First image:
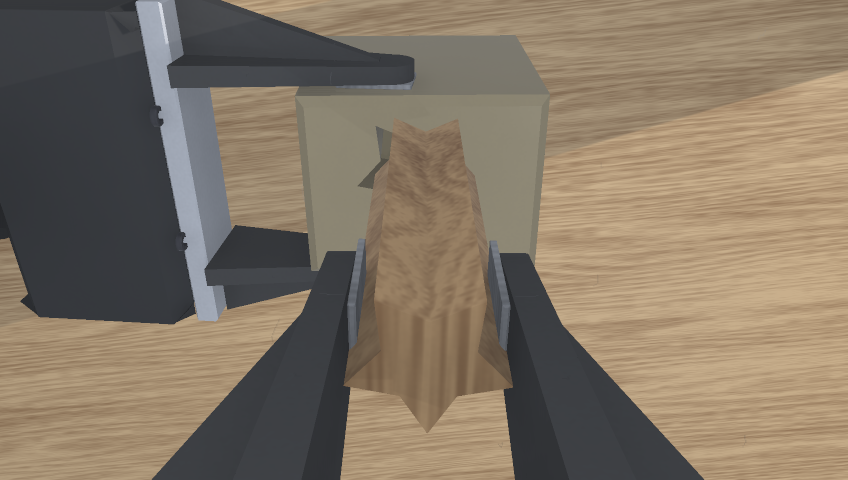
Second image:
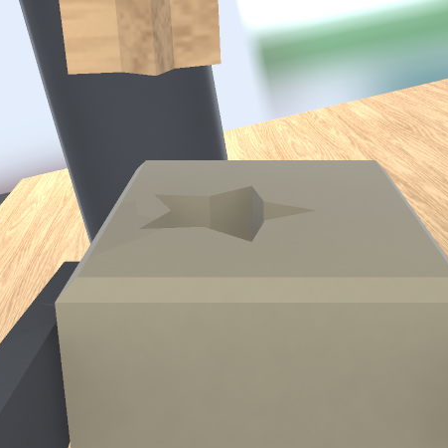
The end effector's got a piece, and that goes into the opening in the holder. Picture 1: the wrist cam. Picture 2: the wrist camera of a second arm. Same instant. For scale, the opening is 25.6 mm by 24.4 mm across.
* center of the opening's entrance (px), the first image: (410, 169)
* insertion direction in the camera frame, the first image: [-0.02, -0.49, 0.87]
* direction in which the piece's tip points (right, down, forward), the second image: [0.03, 0.93, 0.36]
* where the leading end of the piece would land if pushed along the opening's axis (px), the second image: (150, 204)
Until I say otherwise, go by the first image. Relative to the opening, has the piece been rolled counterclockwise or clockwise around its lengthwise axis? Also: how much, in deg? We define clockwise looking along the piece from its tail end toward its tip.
1.0° clockwise
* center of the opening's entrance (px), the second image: (222, 210)
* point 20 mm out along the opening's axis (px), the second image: (220, 67)
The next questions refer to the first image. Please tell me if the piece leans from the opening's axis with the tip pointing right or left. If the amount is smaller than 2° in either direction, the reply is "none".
none
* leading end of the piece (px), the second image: (143, 66)
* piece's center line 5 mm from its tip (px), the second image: (139, 28)
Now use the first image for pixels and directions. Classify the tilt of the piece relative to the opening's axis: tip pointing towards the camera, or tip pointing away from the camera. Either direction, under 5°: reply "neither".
neither
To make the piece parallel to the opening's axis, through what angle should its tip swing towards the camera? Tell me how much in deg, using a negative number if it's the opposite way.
1.7
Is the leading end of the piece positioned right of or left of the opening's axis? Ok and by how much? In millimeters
3.2 mm right
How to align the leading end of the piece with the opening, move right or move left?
left
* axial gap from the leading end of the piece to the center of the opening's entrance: 19.9 mm
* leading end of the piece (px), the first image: (425, 159)
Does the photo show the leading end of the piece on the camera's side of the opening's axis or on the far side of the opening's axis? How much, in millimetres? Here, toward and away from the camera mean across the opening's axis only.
10.8 mm to the camera's side
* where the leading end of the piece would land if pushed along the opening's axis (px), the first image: (423, 125)
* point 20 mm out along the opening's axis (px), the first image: (411, 207)
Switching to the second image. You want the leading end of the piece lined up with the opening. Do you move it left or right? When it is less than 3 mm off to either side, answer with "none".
right
